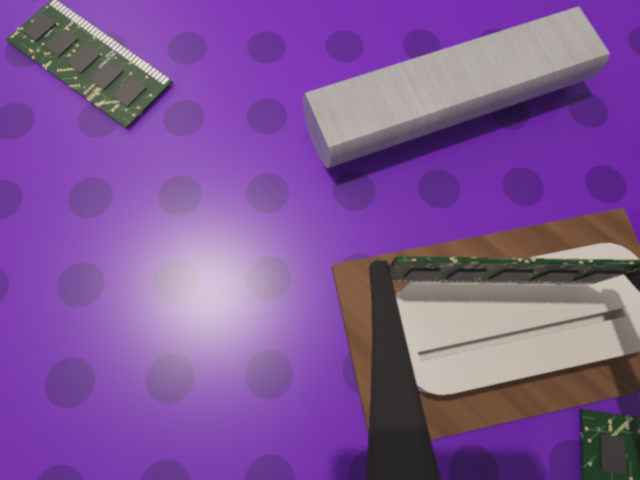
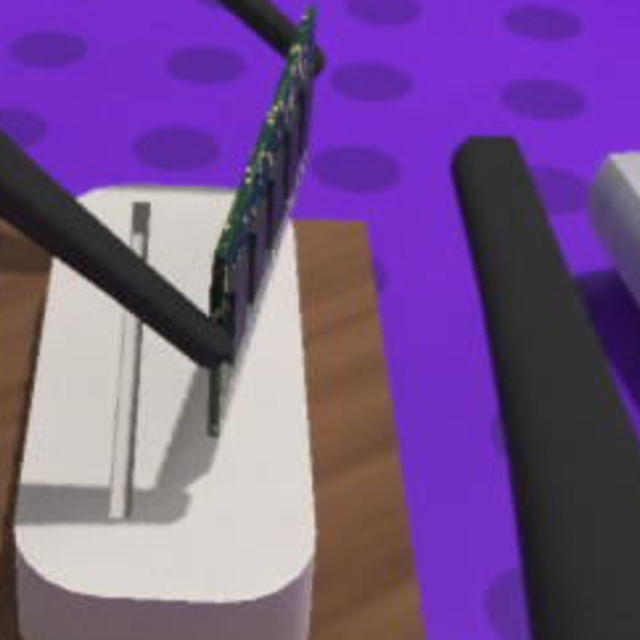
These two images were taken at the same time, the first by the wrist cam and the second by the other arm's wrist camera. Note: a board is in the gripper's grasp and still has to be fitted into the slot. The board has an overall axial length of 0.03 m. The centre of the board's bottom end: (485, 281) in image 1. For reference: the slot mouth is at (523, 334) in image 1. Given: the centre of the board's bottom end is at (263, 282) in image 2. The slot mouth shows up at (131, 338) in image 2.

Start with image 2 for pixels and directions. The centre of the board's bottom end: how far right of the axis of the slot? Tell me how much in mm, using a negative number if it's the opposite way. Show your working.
Leading end at (263, 282), slot at (131, 338)
Gap along the axis ≈ 4.6 mm
Pushed straight in, it lands at (262, 306)
Its miss has a component of 129.5 px right
Scale that way ≈ 6.49 px/mm
Offset = 129.5 / 6.49 = 20.0 mm
Answer: 20.0
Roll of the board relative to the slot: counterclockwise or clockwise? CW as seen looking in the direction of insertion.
clockwise
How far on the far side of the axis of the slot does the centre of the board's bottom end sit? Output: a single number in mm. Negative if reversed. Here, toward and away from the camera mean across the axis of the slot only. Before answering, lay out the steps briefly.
Image 2: leading end at (263, 282), slot at (131, 338)
Image 1: leading end at (485, 281), slot at (523, 334)
Let g be the gap along the axis, d the offset away from image 2's camera, and s the offset to the right in image 2
s ≈ 20.0 mm
In image 2 it looks 8.8 mm out along the axis: 0.79 g + 0.61 d - 0.03 s = 8.8
In image 1 it looks -6.9 mm out along the axis: 0.44 g - 0.9 d - 0.02 s = -6.9
Solving: g = 4.6 mm, d = 9.5 mm
Answer: 9.5
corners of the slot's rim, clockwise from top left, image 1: (417, 351), (622, 308), (625, 316), (420, 361)
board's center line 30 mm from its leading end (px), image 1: (526, 260)
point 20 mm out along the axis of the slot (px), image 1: (553, 328)
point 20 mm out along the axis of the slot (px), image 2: (132, 229)
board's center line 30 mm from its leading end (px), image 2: (271, 114)
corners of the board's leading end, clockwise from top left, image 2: (296, 163), (306, 164), (221, 432), (209, 430)
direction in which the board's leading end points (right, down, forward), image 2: [0.02, 0.88, 0.47]
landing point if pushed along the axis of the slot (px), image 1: (481, 283)
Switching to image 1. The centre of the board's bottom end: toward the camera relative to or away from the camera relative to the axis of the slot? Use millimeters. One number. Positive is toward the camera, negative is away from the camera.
7.2
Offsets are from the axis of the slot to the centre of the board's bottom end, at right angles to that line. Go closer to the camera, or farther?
Farther.
